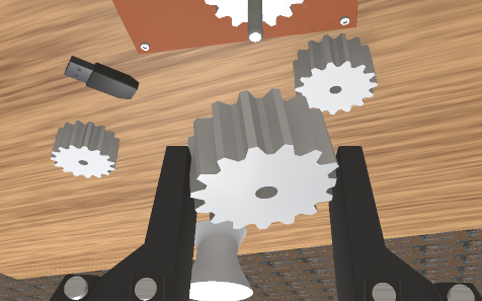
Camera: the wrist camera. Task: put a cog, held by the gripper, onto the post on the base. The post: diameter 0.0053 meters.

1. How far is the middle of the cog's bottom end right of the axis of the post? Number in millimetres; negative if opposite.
-0.1

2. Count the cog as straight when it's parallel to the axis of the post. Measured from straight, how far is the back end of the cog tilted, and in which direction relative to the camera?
5.1°, toward the camera

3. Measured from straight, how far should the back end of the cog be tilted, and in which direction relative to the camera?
5.1°, away from the camera

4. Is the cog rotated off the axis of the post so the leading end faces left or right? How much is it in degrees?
Left, 7.0°

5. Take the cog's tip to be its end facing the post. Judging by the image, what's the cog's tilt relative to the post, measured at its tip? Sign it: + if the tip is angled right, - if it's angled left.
-7.0°
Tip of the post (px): x=255, y=37
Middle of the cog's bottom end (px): x=256, y=138
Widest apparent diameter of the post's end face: 12 px
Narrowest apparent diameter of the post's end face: 9 px
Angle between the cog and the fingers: 10.0°
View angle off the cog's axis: 50.9°
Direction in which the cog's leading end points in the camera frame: [-0.10, -0.77, 0.63]
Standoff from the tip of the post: 41.8 mm
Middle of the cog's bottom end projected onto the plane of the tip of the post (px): x=255, y=37
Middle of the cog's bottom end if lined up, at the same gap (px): x=257, y=138
